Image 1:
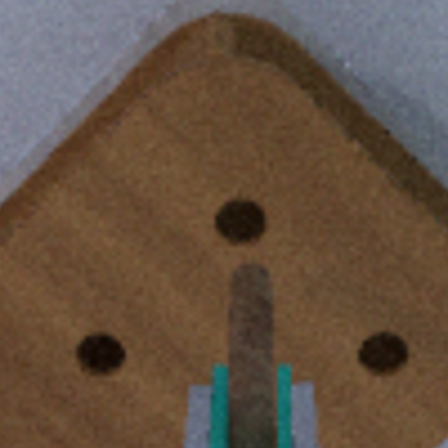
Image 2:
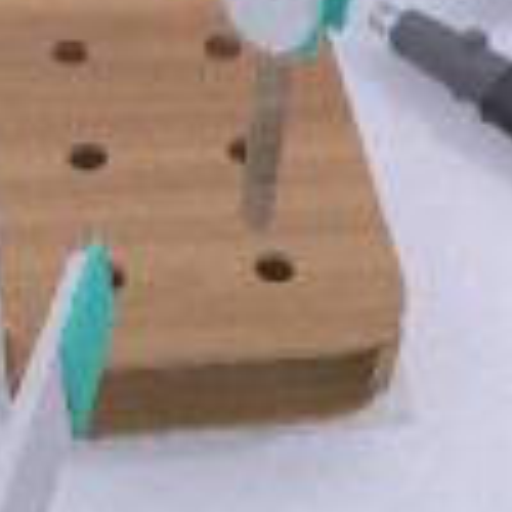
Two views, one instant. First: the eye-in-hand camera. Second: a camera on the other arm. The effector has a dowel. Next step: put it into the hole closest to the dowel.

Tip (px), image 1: (250, 280)
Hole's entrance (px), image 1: (241, 223)
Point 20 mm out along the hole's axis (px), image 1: (238, 295)
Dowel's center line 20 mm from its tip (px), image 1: (251, 358)
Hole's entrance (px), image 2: (274, 266)
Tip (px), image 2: (255, 219)
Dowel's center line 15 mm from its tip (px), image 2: (265, 141)
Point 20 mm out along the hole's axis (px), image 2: (289, 165)
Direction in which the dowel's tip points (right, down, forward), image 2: [-0.10, 0.61, 0.79]
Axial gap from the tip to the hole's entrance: 8 mm
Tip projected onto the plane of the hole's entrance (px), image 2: (249, 259)
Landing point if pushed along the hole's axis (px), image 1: (251, 250)
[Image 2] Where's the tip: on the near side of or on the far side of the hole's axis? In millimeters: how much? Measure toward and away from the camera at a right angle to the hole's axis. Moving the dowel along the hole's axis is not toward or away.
Far side, 1 mm
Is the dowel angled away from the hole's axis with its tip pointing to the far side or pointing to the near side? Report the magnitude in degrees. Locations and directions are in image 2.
Far side, 1°
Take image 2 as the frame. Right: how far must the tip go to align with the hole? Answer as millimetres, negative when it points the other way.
4
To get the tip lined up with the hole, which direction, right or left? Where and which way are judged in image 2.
Right
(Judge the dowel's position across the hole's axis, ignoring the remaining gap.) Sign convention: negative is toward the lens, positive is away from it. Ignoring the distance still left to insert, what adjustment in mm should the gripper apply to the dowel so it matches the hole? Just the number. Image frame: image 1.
-4
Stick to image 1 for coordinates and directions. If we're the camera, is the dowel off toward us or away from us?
away from us
